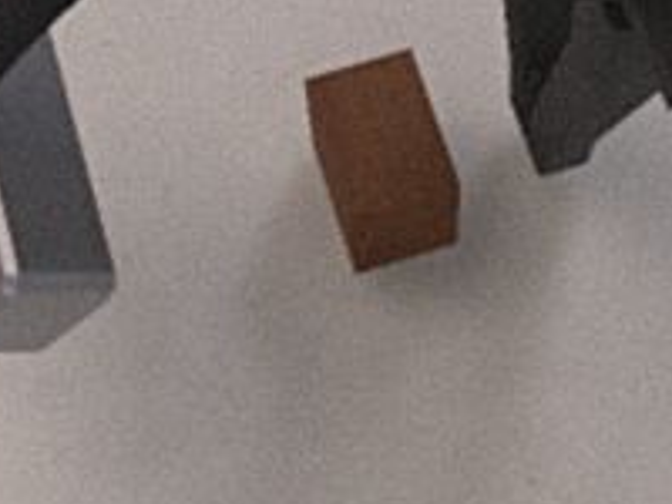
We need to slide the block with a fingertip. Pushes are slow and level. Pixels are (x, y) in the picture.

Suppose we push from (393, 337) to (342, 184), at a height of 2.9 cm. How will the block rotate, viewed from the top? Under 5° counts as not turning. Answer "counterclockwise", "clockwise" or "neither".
clockwise

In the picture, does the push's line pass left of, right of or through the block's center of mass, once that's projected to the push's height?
Left of it

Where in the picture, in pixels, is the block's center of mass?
(382, 163)

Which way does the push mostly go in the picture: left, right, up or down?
up
